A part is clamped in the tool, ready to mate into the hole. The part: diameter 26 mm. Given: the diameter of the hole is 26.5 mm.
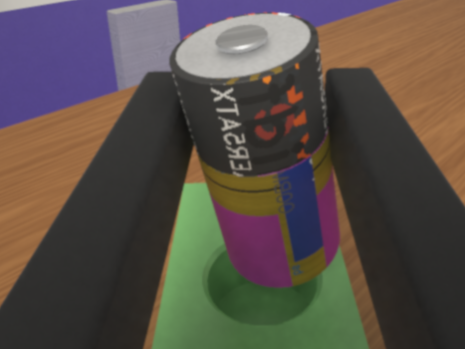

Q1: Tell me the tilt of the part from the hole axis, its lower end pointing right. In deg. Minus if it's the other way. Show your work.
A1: Lower end at x=282, y=236
50 mm back along its center line: x=242, y=42
If it were straight, that would be at x=283, y=23
The difference has a component of 40.6 px left
At about 5.57 px/mm, that's 40.6 / 5.57 = 7.3 mm
Its top leans asin(7.3 / 50) = 8° that way, so its lower end points right
Final answer: 8

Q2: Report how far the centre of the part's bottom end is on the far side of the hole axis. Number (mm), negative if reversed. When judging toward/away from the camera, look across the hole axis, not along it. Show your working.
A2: Lower end at x=282, y=236, hole at x=262, y=273
Gap along the axis ≈ 11.5 mm
Pushed straight in, it lands at x=282, y=275
Its miss has a component of 1.4 px towards the camera
Scale that way ≈ 3.24 px/mm
Offset = 1.4 / 3.24 = 0.4 mm
Final answer: -0.4

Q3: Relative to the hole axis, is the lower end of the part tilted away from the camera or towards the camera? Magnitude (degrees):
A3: 9° away
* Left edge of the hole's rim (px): x=207, y=273
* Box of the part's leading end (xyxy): [227, 195, 340, 288]
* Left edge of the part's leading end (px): x=227, y=242
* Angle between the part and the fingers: 81°
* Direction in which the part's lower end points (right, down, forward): [0.17, 0.84, 0.51]
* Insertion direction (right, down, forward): [0.02, 0.93, 0.38]
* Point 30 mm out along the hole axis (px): x=260, y=166
